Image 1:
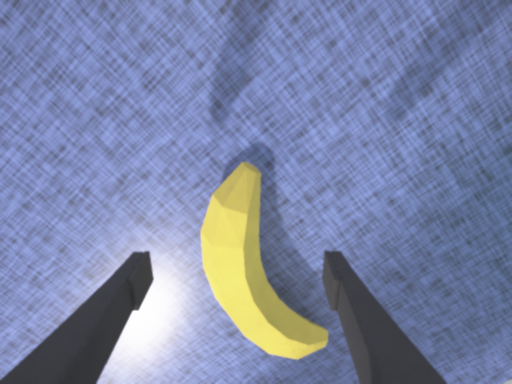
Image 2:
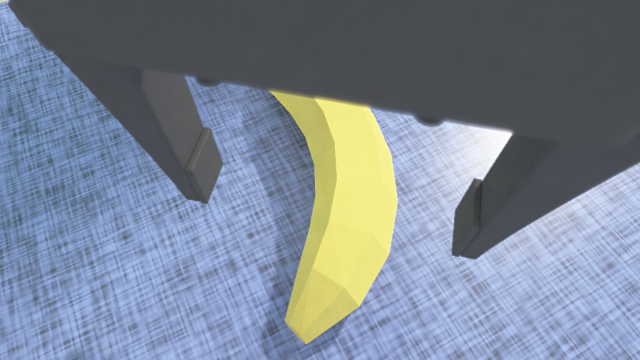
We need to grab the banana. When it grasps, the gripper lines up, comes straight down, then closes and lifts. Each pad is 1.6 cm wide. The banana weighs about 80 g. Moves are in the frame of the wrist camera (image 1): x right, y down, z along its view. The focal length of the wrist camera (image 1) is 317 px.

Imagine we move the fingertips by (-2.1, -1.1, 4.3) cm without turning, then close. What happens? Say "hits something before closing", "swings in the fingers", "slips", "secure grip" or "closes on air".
secure grip

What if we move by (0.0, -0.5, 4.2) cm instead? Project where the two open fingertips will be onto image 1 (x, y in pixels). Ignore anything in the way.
(176, 239) and (307, 238)

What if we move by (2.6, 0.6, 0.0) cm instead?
(210, 278) and (381, 278)

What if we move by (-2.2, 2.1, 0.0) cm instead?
(102, 311) and (273, 311)

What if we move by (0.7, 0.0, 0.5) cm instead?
(171, 263) and (336, 262)

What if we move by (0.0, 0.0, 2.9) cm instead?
(169, 253) and (311, 252)

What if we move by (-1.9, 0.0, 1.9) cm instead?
(126, 256) and (276, 256)

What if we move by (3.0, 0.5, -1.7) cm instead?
(215, 287) and (409, 287)
